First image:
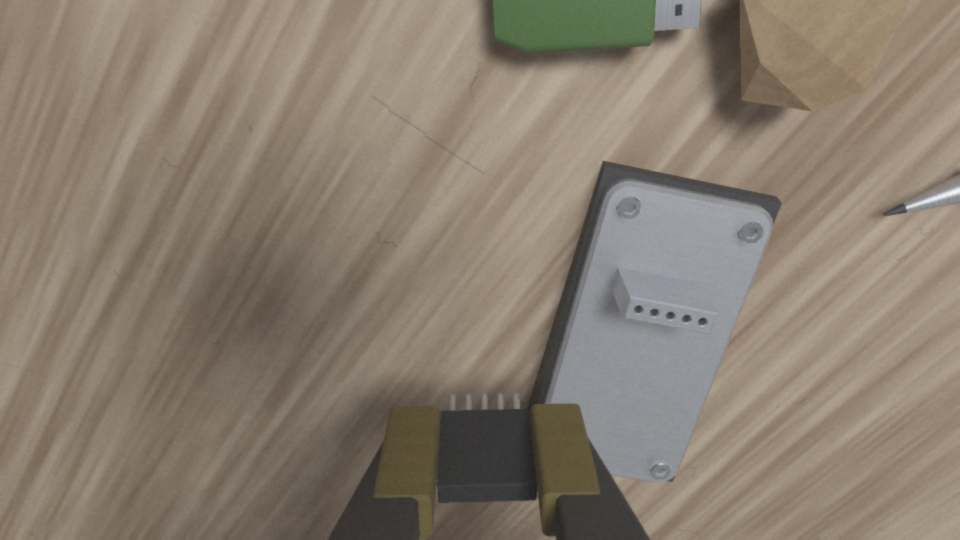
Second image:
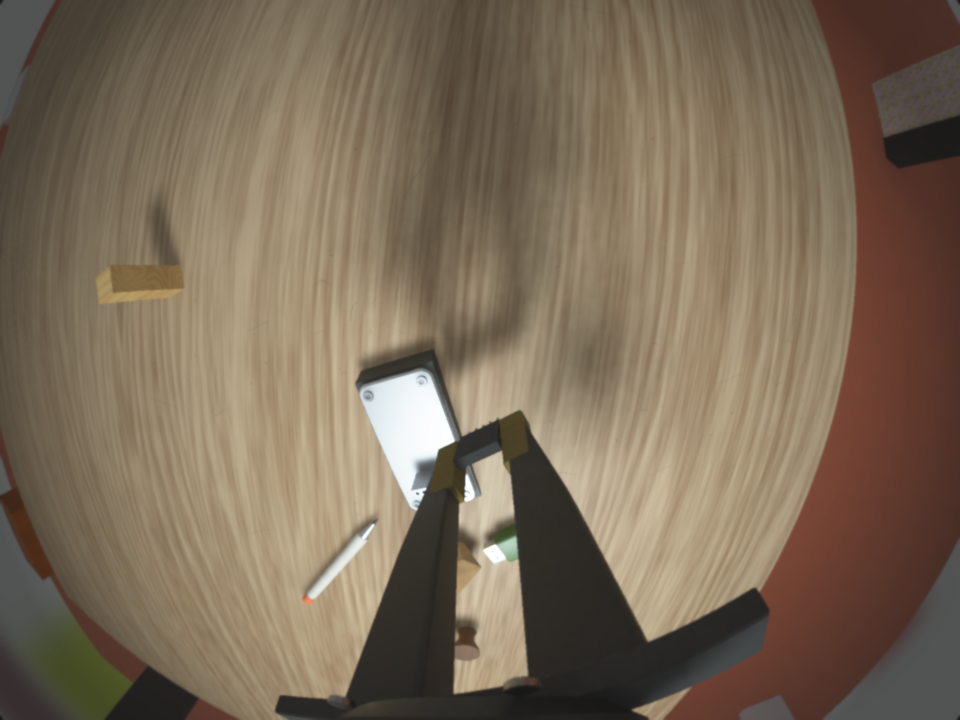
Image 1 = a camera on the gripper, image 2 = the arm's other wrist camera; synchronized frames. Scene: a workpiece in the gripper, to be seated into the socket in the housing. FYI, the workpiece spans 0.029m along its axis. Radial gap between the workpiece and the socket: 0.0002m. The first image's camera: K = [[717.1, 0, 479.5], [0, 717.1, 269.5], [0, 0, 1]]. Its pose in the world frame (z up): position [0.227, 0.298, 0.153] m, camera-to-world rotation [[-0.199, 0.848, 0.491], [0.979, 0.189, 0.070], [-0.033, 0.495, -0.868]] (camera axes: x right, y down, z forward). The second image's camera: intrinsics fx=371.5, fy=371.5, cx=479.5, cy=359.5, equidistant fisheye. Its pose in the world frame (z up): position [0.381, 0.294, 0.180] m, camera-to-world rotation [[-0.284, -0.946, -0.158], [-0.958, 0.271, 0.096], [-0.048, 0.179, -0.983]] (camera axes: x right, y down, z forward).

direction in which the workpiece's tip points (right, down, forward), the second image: [0.09, -0.21, 0.97]

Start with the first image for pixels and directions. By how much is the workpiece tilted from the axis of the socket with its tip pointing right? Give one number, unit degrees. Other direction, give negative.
0
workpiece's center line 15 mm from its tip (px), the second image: (480, 440)
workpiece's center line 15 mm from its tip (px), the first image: (485, 443)

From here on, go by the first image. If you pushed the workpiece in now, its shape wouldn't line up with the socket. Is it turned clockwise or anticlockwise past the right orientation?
It's turned anticlockwise past it.

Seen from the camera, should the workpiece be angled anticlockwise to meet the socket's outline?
No
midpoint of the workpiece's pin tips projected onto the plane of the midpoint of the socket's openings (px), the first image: (484, 395)
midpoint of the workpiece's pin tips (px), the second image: (483, 425)
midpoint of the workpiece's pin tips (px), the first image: (484, 396)
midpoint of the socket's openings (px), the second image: (430, 491)
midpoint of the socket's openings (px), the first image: (670, 316)
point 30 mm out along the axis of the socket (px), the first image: (711, 396)
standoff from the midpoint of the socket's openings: 0 mm
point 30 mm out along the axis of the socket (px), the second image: (421, 532)
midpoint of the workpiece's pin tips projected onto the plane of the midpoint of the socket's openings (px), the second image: (483, 425)

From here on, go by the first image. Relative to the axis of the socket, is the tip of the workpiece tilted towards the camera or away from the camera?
towards

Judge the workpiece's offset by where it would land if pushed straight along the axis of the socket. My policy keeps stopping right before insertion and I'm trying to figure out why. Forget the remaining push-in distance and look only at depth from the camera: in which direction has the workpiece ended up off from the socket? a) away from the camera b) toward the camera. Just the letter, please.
a
